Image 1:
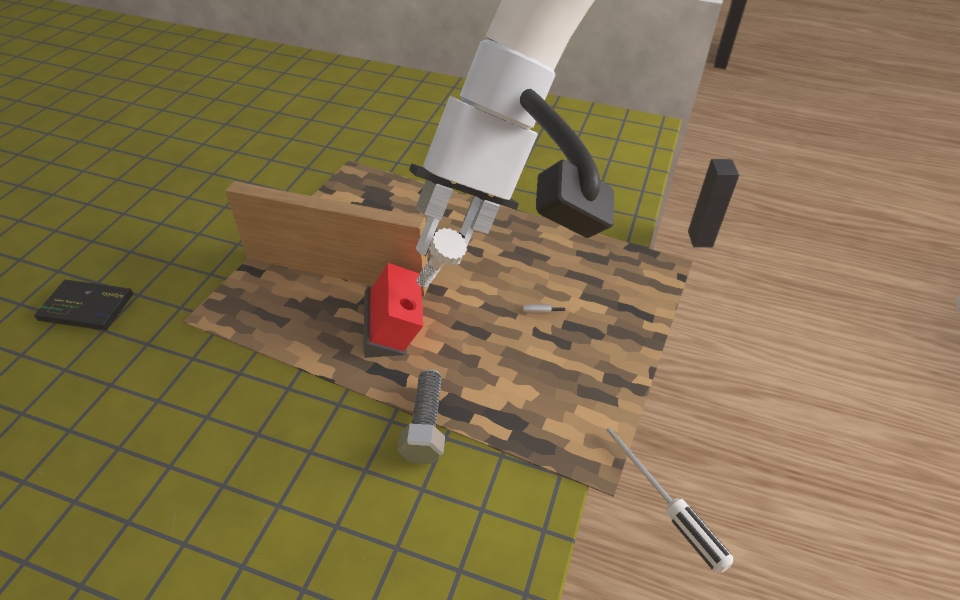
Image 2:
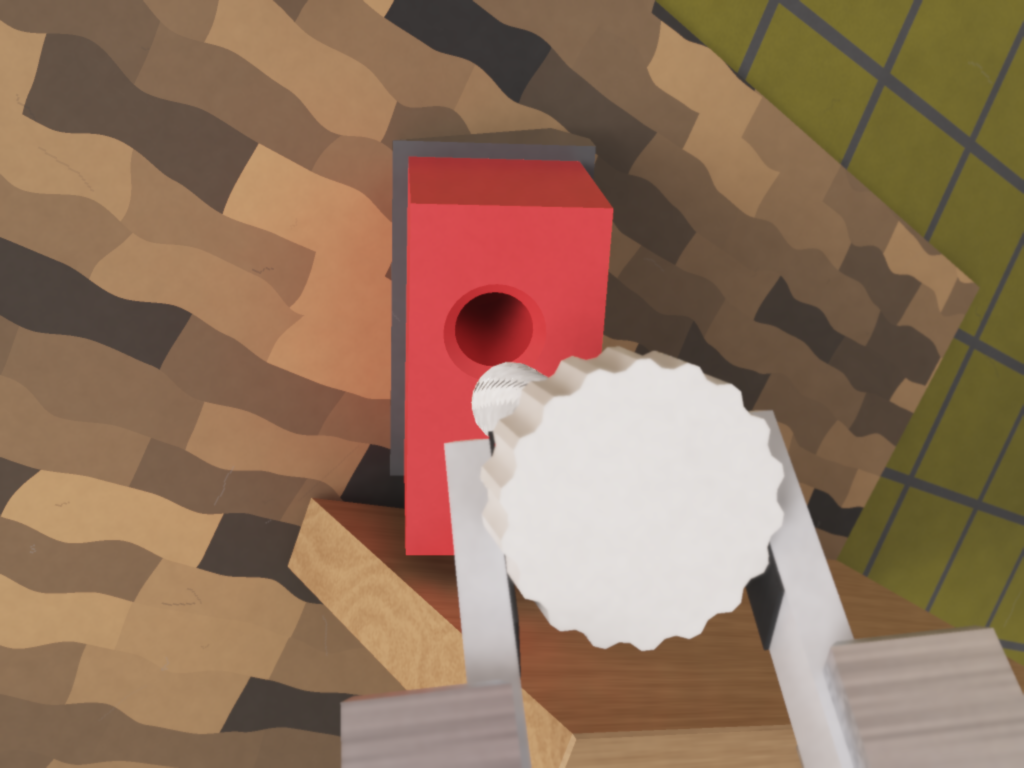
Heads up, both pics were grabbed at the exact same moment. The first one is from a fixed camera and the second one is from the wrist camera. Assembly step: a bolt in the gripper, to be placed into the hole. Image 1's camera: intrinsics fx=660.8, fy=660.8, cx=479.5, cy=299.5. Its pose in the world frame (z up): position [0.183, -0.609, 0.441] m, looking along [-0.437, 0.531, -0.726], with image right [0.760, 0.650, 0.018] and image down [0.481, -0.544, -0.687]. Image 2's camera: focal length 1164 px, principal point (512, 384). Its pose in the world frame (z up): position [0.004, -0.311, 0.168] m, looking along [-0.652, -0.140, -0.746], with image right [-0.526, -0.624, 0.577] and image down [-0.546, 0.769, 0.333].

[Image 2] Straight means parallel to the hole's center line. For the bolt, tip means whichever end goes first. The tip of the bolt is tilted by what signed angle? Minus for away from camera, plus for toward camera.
-11°
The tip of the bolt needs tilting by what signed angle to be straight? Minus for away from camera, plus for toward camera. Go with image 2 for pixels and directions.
+11°
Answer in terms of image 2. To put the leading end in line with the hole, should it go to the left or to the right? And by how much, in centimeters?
Right, 0.01 cm
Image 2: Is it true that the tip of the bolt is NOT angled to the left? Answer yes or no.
no
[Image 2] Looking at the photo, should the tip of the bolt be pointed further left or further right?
It should be pointed further right.
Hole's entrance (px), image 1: (407, 302)
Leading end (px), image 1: (422, 281)
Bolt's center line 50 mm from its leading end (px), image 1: (445, 250)
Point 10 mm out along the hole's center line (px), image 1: (412, 295)
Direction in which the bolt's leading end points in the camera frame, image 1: [-0.42, 0.47, 0.77]
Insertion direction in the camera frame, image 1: [-0.51, 0.63, 0.59]
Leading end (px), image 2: (510, 401)
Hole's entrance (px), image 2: (495, 333)
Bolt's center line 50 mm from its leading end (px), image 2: (612, 481)
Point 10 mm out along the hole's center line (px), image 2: (499, 354)
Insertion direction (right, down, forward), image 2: [-0.09, -0.38, 0.92]
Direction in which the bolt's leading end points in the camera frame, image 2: [-0.22, -0.15, 0.96]
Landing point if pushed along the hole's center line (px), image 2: (494, 333)
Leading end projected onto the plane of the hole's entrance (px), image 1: (407, 302)
